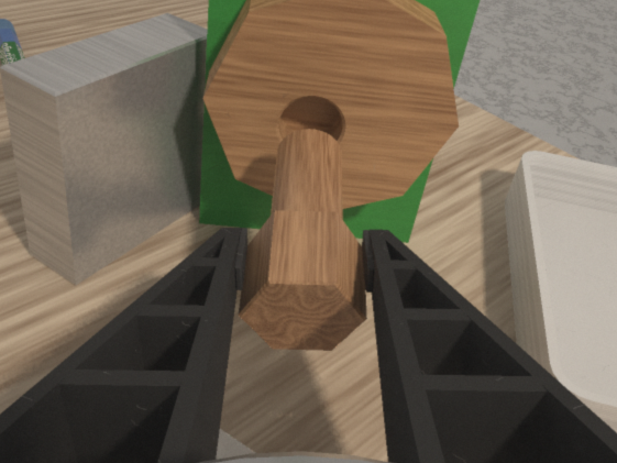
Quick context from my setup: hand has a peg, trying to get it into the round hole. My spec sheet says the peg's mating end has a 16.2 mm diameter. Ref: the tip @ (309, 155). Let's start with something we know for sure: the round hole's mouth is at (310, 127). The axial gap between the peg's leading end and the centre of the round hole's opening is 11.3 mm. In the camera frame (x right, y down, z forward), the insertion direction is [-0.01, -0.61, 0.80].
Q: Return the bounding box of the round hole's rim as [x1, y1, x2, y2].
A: [278, 98, 342, 154]
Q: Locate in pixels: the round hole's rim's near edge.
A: (309, 98)
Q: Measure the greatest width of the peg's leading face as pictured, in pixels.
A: 64 px
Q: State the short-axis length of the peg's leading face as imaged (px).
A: 50 px
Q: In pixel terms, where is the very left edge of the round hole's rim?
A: (278, 128)
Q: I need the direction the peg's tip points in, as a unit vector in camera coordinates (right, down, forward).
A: [0.03, -0.69, 0.72]
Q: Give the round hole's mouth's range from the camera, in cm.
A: 17.2 cm
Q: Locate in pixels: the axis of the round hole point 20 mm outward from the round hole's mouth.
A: (312, 169)
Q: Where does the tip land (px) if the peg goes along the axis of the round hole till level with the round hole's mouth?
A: (308, 132)
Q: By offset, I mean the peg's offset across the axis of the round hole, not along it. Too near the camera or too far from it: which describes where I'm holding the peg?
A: Too far from it.
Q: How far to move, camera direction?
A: 1.4 mm toward the camera.
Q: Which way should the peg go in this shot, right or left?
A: It should go right.
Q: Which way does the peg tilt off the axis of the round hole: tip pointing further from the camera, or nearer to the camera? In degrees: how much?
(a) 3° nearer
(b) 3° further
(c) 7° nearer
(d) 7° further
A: c
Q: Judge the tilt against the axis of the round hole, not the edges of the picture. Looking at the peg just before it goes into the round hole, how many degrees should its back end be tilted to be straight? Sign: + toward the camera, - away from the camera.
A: +7°
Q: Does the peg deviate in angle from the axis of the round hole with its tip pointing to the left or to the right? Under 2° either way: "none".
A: right
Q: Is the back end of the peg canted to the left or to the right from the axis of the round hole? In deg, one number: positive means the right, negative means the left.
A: -3
